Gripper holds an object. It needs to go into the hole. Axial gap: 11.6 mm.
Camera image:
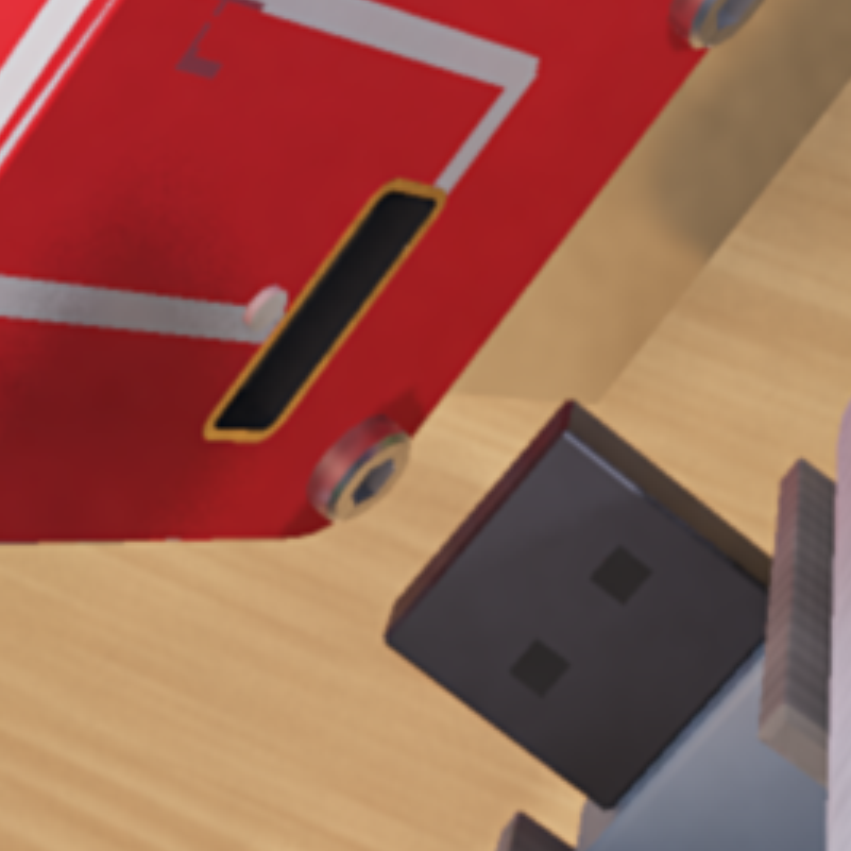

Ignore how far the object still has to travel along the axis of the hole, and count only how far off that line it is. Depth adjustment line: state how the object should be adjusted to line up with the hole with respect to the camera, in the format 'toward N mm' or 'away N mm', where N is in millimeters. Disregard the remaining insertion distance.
away 1.9 mm
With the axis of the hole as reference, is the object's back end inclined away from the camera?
yes
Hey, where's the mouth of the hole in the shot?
[325, 313]
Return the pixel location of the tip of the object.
[474, 517]
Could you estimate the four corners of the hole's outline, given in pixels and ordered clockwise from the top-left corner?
[385, 187], [441, 199], [268, 431], [207, 428]
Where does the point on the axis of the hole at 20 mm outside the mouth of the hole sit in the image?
[660, 628]
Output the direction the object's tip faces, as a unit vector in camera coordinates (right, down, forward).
[-0.77, -0.60, -0.24]
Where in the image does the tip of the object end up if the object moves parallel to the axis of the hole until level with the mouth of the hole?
[280, 334]
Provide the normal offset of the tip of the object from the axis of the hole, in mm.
2.7 mm
